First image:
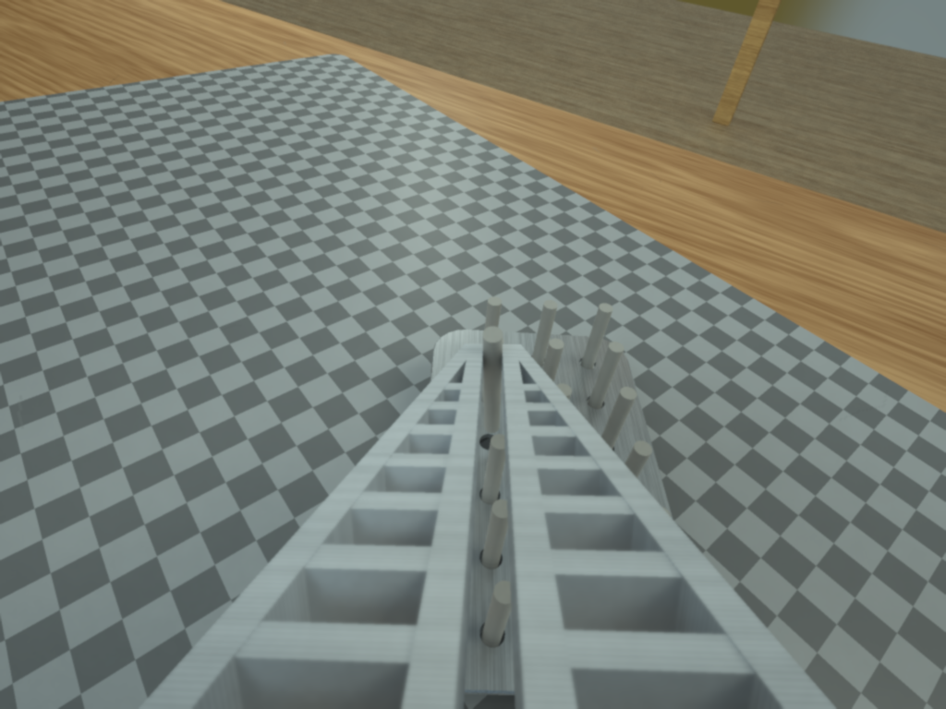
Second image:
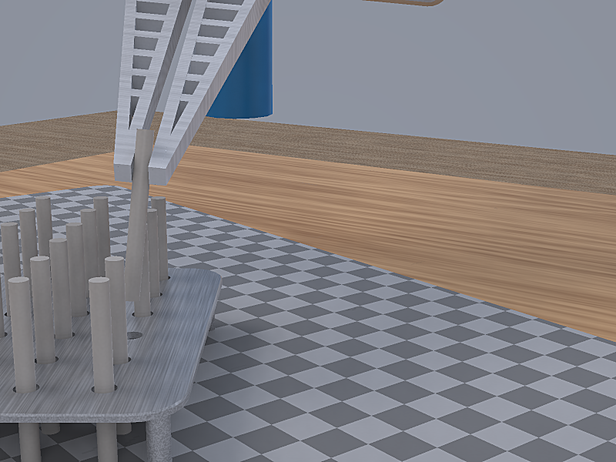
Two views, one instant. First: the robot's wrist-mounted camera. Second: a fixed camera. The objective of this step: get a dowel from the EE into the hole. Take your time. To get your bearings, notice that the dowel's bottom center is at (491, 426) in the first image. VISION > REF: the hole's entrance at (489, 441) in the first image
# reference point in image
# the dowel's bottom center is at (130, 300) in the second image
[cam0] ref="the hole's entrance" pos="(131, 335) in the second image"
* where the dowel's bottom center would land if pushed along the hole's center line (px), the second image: (132, 334)
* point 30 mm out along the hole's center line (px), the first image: (500, 369)
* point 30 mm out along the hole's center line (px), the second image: (126, 214)
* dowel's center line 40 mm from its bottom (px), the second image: (145, 133)

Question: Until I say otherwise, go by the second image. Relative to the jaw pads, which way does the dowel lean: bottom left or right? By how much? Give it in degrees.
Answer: 0°
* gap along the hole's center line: 0.0086 m
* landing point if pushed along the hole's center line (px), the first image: (488, 444)

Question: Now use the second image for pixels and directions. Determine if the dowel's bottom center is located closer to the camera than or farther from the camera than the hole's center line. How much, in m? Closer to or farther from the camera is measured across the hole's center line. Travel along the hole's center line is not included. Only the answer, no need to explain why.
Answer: farther, 0.0009 m

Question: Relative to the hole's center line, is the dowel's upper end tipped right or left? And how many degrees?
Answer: right, 7°

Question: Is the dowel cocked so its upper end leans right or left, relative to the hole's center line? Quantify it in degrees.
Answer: right, 7°
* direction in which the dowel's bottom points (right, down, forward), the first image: [0.03, 0.56, 0.83]
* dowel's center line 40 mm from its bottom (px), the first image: (492, 337)

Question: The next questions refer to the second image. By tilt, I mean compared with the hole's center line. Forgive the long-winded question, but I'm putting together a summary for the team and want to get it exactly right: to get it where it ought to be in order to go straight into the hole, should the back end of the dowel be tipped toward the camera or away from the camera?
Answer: Toward

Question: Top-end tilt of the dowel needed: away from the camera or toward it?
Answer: The top end needs tilting 9° toward the camera.
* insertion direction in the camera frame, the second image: [0.00, 0.97, 0.24]
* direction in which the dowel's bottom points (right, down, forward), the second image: [-0.10, 0.99, 0.06]

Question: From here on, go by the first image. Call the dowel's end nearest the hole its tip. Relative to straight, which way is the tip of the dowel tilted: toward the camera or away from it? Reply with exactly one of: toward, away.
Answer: away

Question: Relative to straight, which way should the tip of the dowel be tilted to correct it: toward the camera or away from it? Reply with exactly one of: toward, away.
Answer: toward
